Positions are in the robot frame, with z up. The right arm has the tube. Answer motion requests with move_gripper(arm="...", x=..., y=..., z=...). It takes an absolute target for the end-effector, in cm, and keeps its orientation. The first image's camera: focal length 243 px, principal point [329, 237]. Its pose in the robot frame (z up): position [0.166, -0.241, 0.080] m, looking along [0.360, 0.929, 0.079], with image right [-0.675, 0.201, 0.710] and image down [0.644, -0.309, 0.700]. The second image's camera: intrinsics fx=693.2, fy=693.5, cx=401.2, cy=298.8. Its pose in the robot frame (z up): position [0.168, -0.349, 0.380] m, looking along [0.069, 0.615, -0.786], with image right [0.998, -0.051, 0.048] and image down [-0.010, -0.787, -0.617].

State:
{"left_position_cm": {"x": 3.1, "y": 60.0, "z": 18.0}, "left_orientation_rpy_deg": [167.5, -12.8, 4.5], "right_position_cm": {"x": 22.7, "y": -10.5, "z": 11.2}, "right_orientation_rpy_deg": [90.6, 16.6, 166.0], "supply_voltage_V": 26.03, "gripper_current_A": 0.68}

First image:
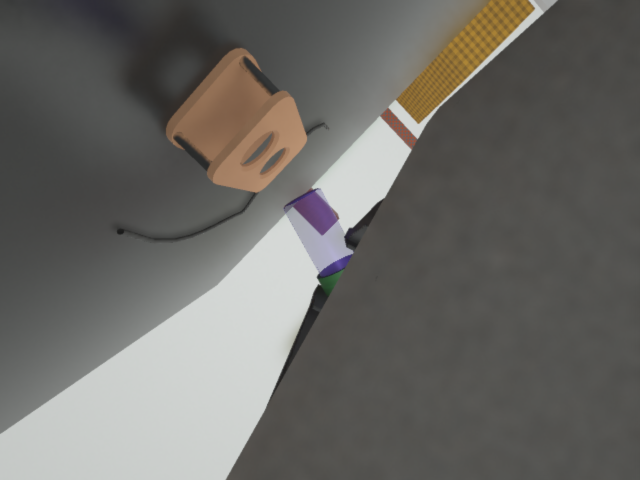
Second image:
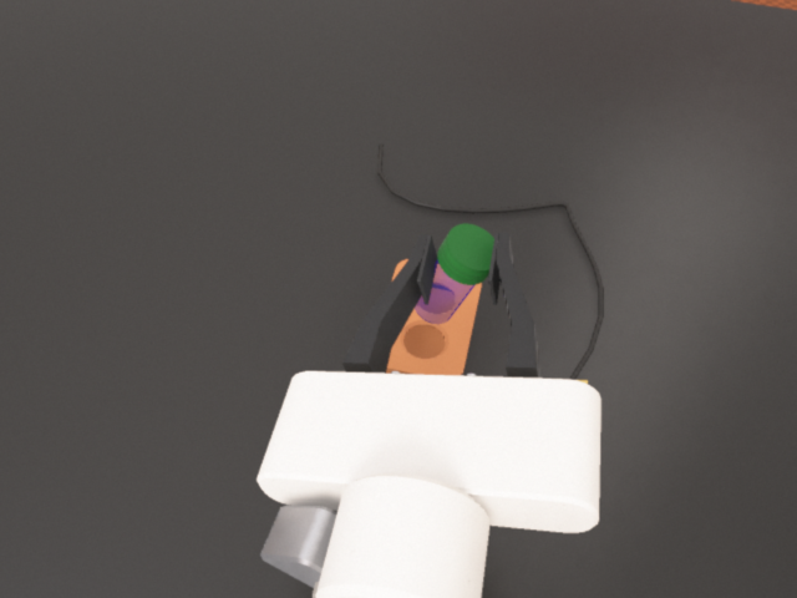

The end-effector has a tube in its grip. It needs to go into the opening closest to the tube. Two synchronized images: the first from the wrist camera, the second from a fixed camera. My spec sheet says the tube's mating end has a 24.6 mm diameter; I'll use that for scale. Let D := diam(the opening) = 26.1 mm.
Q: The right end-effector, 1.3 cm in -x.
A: move_gripper(arm="right", x=21.4, y=-10.5, z=11.2)
